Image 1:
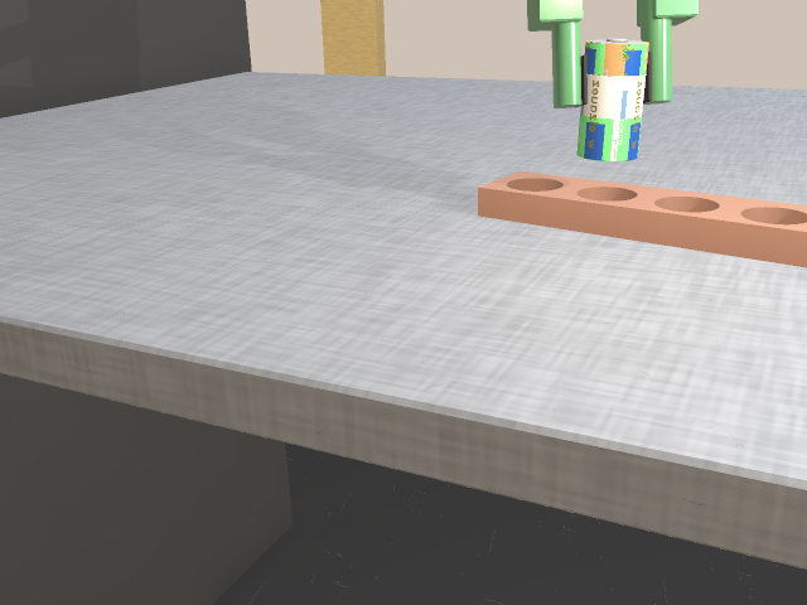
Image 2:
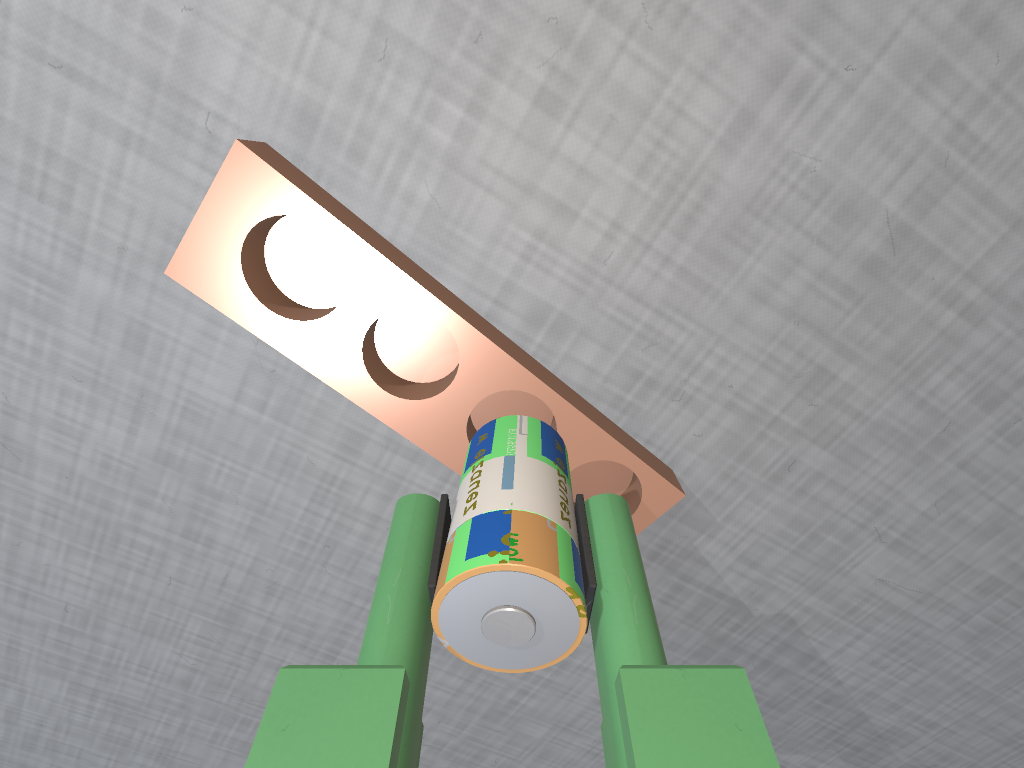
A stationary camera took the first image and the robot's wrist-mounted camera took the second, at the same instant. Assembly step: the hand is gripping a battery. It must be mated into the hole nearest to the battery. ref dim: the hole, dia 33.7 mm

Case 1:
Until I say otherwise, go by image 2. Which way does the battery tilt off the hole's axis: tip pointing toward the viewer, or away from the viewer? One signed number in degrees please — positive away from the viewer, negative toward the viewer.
-1
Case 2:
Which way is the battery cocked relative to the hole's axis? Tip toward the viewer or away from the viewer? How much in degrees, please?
1° toward
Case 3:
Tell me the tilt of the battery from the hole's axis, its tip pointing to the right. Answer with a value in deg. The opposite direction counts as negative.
2
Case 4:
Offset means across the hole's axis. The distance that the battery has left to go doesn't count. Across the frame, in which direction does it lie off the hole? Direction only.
right
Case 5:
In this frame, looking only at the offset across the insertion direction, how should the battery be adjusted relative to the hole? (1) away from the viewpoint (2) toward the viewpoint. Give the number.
1
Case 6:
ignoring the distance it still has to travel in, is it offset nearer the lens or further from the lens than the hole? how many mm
nearer the lens, 2.3 mm
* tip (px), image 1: (606, 156)
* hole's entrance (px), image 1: (606, 193)
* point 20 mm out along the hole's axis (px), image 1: (609, 158)
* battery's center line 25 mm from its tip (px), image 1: (611, 110)
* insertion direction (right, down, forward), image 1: [0.02, 0.93, 0.37]
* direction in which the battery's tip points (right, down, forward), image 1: [-0.01, 0.93, 0.36]
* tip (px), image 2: (517, 458)
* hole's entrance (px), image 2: (511, 431)
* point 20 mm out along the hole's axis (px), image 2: (511, 461)
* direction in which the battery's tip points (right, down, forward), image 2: [0.04, -0.42, 0.91]
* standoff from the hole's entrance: 22.0 mm
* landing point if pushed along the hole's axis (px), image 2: (517, 425)
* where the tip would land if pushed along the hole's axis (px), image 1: (604, 194)
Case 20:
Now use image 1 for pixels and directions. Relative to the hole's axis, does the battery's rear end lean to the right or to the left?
right
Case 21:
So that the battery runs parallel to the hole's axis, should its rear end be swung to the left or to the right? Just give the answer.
left
